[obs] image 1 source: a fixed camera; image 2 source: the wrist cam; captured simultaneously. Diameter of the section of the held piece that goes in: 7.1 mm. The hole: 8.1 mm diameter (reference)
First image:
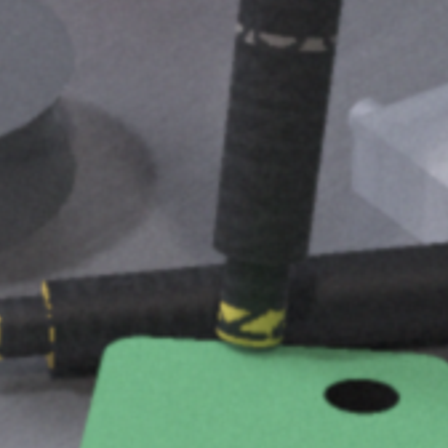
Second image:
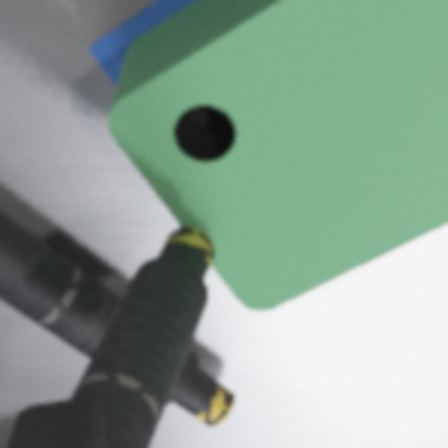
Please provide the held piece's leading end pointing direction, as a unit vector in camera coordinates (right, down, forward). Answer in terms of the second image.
[0.27, -0.68, 0.68]
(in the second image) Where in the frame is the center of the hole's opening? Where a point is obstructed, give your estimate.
(205, 133)
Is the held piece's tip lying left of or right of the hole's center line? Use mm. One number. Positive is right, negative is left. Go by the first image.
-12
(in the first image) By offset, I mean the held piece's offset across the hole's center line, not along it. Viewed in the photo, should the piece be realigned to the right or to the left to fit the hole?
Right
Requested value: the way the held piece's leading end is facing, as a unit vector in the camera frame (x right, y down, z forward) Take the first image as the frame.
[-0.09, 0.95, 0.29]
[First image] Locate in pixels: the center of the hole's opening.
(361, 396)
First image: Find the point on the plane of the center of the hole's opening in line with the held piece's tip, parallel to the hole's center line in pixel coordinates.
(249, 342)
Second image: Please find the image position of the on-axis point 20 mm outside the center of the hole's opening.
(193, 218)
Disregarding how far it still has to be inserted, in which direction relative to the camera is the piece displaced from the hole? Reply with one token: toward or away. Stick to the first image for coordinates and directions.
away
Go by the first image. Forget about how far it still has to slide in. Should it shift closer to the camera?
Yes
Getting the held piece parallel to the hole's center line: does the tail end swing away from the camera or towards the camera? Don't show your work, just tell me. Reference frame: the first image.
towards
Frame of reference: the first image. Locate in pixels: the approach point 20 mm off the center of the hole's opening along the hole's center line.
(369, 224)
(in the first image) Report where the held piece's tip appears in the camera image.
(249, 336)
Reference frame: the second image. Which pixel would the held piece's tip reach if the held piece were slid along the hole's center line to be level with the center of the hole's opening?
(191, 243)
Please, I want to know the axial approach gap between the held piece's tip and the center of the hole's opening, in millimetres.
1 mm
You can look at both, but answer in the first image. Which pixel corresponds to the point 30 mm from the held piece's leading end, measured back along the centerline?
(282, 67)
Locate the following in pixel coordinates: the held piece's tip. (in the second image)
(190, 247)
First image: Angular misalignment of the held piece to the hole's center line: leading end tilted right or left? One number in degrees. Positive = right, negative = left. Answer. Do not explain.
-5
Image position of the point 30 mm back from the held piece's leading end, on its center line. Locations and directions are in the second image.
(124, 390)
